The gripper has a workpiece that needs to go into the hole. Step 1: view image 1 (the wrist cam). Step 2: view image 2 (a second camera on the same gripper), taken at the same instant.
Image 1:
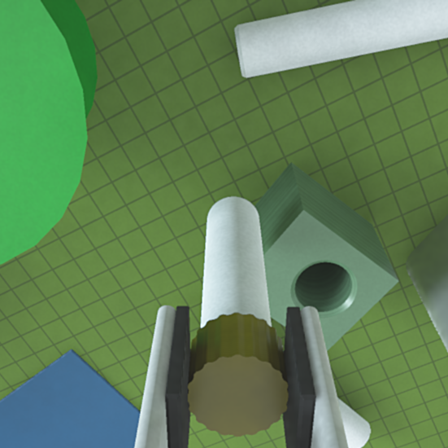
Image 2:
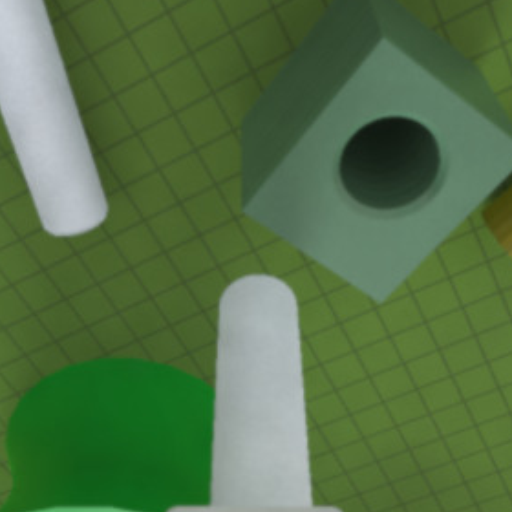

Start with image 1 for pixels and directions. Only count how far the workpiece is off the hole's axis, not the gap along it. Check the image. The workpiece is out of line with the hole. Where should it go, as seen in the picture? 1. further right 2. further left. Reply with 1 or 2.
1

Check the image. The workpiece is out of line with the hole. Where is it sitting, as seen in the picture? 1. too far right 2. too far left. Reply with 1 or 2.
2

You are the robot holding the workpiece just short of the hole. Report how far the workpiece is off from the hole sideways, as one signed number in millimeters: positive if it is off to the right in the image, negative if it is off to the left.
-20.6 mm

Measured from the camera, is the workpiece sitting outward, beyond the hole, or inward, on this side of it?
Inward
